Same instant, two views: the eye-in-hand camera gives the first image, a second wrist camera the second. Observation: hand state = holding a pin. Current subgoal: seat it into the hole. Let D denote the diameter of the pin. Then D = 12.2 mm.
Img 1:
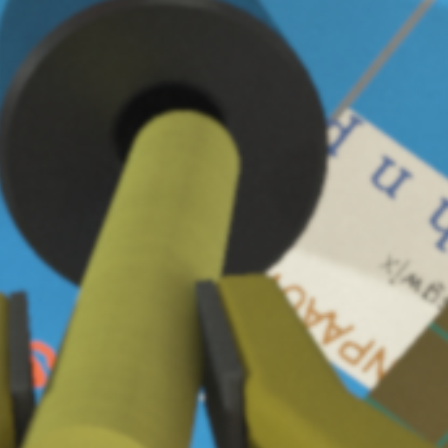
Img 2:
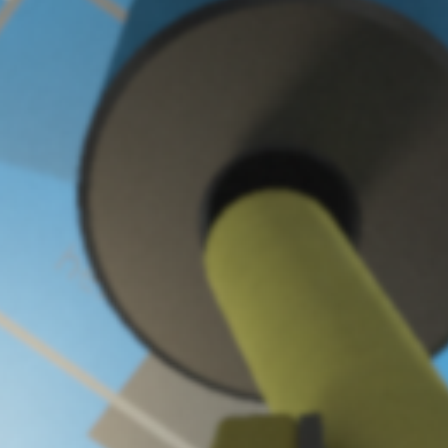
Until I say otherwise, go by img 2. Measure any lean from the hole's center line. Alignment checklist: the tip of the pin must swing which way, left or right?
right
